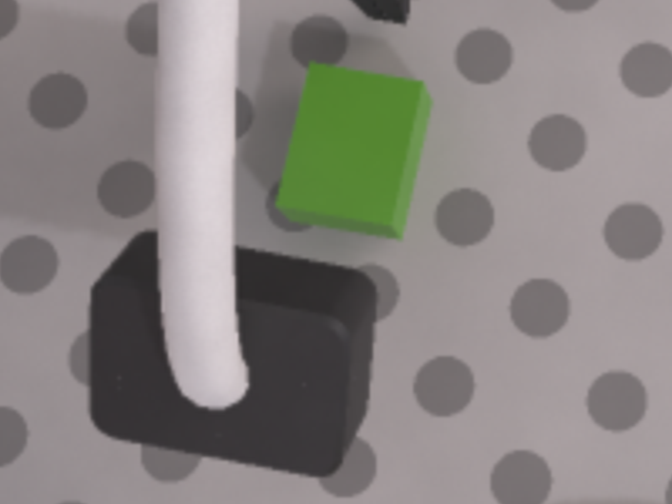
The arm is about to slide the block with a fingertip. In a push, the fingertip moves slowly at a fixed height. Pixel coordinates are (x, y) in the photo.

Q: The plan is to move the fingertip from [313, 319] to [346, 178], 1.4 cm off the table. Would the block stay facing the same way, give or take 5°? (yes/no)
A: yes
